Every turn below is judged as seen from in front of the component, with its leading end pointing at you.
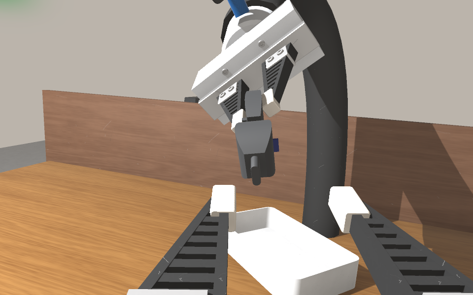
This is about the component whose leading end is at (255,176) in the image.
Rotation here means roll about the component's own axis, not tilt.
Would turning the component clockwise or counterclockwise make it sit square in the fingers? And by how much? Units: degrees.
counterclockwise, 32 degrees
